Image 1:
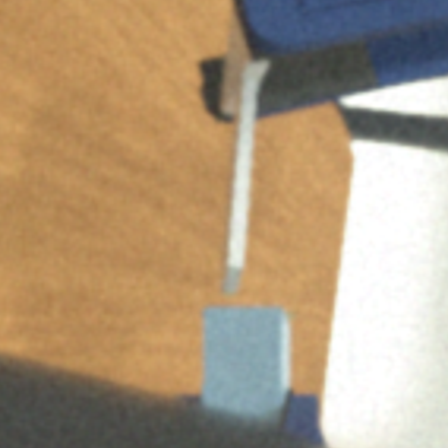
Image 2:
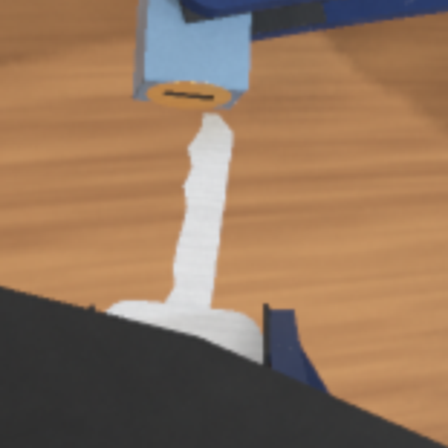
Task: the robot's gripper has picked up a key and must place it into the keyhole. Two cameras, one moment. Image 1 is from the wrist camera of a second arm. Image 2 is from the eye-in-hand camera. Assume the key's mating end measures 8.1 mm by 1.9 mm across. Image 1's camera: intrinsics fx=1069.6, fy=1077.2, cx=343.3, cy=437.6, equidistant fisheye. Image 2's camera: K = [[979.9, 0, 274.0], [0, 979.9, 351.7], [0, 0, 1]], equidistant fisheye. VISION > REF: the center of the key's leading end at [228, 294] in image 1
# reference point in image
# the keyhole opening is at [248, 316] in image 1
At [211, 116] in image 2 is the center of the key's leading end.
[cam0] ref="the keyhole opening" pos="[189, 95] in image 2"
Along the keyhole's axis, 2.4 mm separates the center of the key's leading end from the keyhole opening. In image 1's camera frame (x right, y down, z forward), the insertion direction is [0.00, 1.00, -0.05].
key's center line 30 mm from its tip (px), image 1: [243, 105]
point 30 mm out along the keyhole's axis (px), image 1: [251, 121]
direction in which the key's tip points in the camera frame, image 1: [-0.04, 0.99, -0.16]
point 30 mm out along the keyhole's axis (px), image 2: [182, 275]
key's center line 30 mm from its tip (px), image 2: [187, 290]
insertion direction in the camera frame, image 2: [0.02, -1.00, 0.06]
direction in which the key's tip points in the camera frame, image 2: [0.11, -0.98, 0.14]
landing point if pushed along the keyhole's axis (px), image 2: [211, 102]
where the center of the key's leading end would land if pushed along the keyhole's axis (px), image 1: [228, 310]
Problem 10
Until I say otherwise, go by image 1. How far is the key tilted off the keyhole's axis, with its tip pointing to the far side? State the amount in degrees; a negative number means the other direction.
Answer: -6
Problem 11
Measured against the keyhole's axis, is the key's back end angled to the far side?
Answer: yes
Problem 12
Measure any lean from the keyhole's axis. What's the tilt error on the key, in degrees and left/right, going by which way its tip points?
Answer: 3° left
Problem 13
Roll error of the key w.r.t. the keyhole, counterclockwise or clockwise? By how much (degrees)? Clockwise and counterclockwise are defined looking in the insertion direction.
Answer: counterclockwise, 17°
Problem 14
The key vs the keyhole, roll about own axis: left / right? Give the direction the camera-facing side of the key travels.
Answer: right
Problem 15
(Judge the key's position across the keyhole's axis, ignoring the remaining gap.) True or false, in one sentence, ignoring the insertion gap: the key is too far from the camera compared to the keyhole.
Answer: False, it is not too far from the camera.
